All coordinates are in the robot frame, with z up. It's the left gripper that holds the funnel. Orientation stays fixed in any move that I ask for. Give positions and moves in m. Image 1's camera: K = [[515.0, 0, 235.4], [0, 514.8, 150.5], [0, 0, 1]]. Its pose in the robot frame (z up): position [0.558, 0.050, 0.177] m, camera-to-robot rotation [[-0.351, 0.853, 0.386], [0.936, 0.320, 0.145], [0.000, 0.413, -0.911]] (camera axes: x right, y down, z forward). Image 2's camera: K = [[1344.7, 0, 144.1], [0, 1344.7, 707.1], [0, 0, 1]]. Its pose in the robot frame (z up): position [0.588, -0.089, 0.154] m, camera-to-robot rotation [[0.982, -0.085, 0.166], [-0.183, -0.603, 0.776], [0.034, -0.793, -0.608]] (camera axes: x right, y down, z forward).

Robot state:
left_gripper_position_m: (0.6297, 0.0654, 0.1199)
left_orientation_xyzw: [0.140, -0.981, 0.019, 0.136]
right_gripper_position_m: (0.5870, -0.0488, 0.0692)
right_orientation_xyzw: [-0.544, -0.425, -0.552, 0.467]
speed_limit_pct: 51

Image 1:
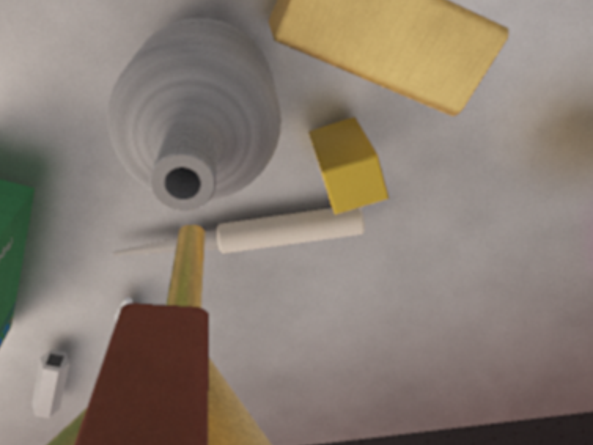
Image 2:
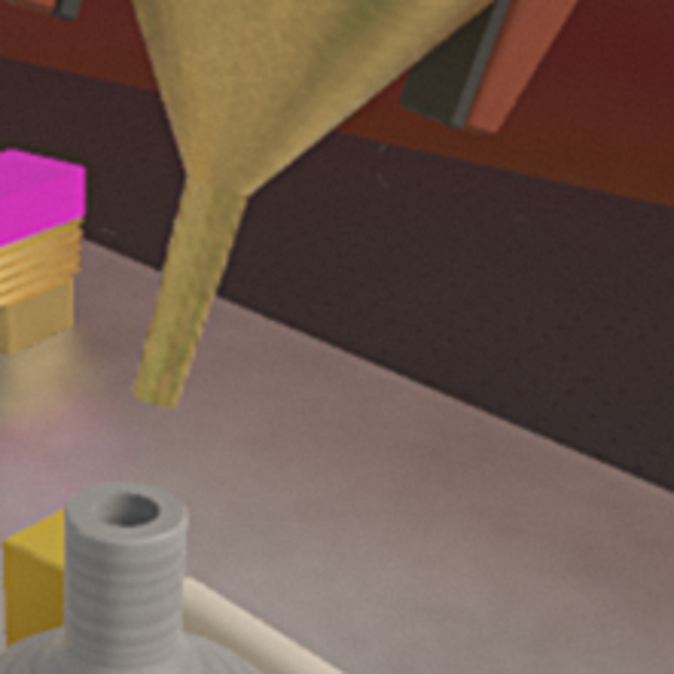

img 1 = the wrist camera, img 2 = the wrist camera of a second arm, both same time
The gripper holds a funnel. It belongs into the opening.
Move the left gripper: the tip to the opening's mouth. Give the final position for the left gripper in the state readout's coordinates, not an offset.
(0.6256, 0.0607, 0.1072)
